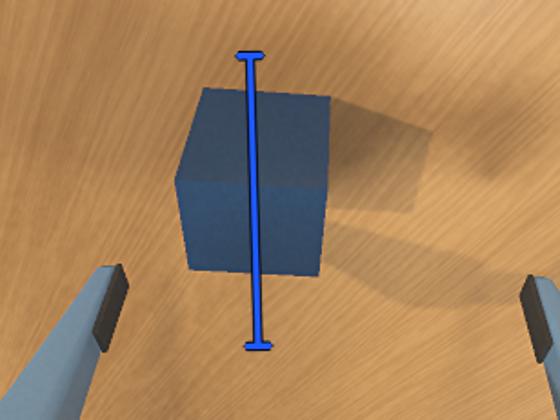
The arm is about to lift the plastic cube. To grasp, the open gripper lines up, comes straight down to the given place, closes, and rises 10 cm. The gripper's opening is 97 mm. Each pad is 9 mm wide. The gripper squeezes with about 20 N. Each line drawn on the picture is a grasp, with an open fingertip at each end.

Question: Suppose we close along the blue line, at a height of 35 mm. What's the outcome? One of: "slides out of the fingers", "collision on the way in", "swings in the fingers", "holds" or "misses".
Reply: misses
